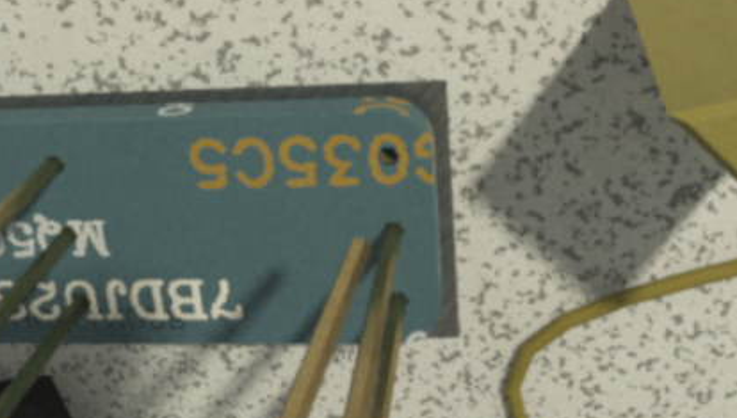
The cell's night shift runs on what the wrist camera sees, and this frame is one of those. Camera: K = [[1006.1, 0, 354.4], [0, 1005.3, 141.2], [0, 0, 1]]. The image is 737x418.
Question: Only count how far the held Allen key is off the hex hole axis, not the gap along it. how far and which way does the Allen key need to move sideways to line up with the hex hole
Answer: 0.6 mm right

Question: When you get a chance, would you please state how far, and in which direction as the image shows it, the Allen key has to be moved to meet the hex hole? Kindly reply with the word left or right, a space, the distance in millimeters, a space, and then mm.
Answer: right 0.6 mm

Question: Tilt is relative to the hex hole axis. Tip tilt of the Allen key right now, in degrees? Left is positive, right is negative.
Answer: -4°

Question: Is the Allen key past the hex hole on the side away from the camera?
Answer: No

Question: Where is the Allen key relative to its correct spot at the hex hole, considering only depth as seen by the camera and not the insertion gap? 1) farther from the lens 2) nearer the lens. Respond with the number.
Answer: 2

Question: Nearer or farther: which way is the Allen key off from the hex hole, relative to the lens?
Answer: Nearer

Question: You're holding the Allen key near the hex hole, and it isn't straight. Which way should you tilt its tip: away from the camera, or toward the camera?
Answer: away

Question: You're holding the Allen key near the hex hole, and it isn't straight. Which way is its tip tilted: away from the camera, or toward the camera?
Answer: toward
